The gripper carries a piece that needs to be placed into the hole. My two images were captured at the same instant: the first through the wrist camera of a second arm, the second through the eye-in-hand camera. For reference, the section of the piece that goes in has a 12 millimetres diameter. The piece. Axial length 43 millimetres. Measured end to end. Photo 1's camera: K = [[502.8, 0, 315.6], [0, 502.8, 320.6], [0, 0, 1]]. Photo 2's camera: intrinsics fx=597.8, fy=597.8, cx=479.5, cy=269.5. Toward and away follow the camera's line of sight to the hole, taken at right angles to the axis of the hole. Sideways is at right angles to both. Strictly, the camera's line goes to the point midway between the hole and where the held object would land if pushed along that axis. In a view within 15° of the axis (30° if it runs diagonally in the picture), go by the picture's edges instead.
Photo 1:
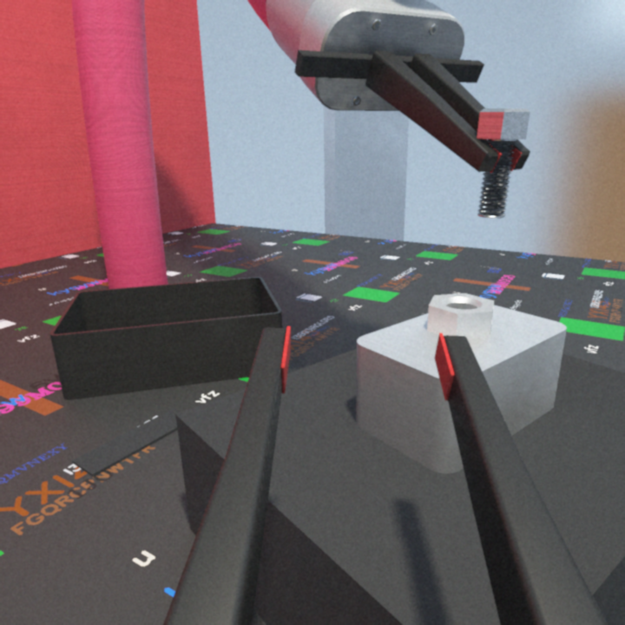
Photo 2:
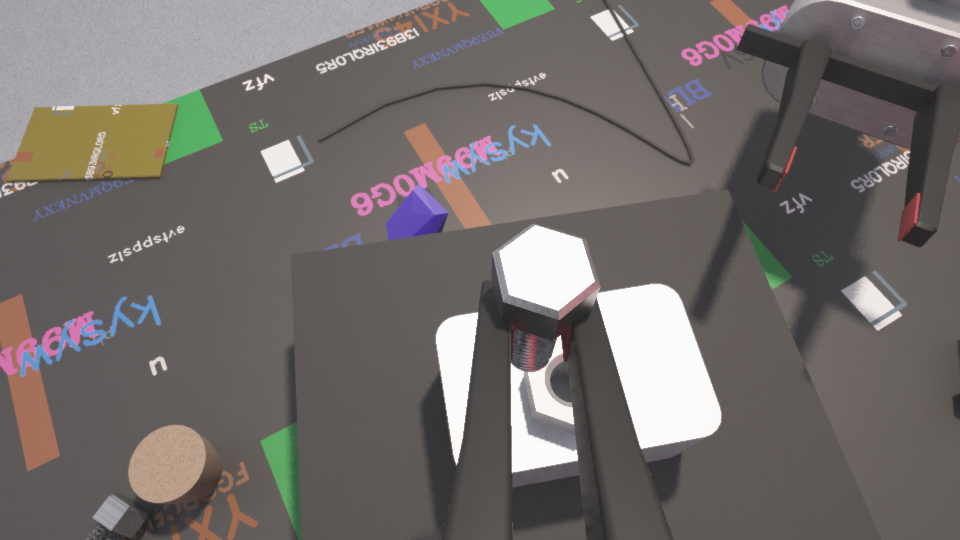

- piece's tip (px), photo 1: (491, 216)
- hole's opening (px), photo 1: (461, 303)
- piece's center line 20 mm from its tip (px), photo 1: (497, 168)
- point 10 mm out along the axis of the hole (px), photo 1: (463, 281)
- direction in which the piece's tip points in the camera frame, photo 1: [0.00, 0.92, 0.38]
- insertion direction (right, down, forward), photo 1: [0.02, 0.94, 0.35]
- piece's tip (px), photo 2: (528, 351)
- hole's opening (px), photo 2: (572, 379)
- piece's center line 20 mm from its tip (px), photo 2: (535, 317)
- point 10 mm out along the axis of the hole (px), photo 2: (577, 369)
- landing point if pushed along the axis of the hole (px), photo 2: (519, 390)
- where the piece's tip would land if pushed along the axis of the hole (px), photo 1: (483, 295)
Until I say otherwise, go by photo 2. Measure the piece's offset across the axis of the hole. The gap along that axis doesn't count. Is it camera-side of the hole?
Yes.
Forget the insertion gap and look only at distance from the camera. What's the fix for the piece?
Move it away from the camera.
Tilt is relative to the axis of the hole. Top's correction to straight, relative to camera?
2° toward the camera.
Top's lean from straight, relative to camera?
2° away from the camera.
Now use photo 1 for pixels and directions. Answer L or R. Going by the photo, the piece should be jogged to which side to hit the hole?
L
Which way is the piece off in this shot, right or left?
It's off to the right.
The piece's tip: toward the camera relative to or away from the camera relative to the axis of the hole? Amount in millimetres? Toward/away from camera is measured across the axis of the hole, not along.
14.4 mm away
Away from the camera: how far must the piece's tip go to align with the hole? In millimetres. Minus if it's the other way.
-14.4
